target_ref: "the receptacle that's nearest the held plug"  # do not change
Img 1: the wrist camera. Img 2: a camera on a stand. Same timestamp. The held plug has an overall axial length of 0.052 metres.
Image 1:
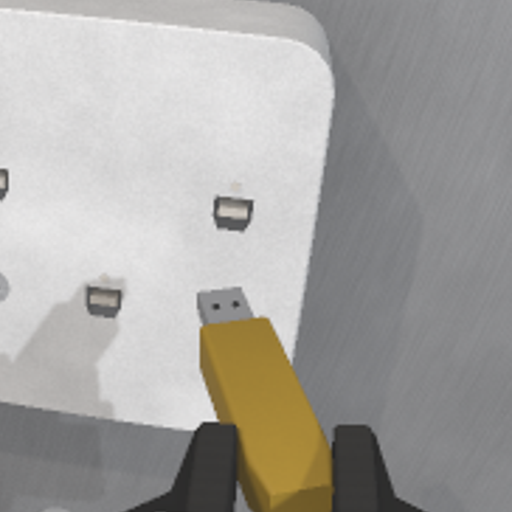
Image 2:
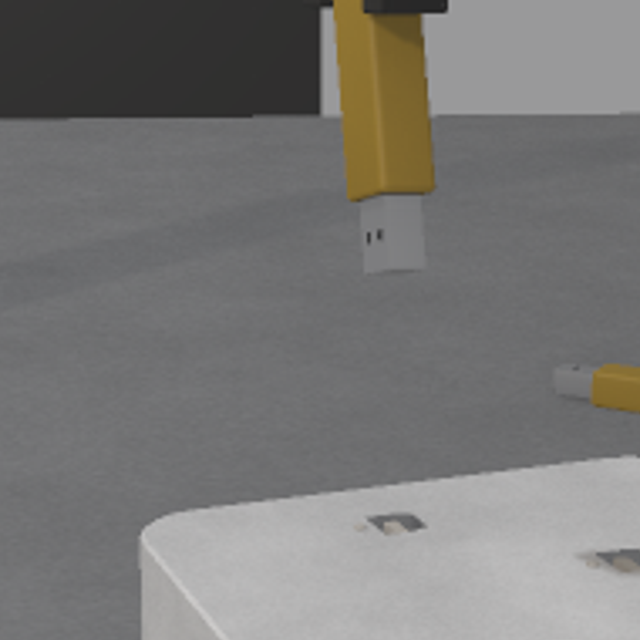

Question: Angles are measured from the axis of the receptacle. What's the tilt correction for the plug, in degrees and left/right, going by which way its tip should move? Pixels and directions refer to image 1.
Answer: 17.2° right
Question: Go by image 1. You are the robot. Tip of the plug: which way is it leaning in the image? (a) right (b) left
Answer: b
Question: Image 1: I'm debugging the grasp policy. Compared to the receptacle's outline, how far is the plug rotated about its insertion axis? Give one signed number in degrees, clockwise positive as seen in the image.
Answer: -6.8°
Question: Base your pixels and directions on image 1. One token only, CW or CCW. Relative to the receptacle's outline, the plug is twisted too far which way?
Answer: CCW
